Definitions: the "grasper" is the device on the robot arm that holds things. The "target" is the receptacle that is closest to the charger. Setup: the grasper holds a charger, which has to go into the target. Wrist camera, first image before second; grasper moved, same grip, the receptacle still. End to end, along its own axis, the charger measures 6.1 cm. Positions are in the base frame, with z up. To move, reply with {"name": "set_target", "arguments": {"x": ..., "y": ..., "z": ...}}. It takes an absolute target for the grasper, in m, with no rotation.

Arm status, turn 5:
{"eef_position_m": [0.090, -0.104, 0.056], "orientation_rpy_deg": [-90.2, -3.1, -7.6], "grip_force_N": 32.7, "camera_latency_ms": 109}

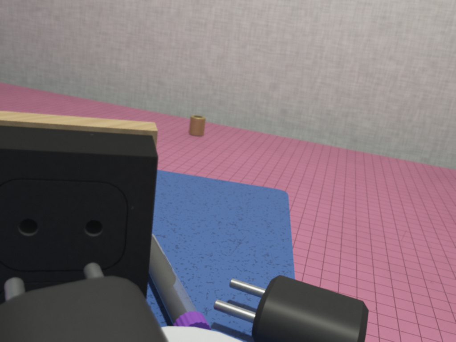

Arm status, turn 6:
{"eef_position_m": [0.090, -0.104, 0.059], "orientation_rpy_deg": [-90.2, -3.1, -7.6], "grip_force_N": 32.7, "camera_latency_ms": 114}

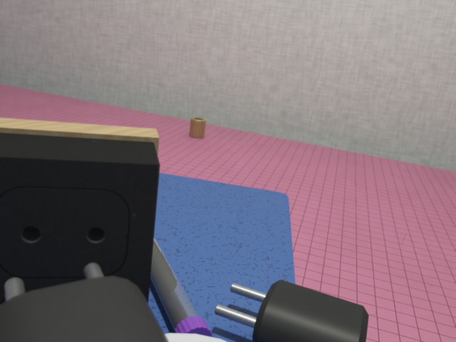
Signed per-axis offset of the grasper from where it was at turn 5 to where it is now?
[0.000, 0.000, 0.003]
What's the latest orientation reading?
[-90.2, -3.1, -7.6]
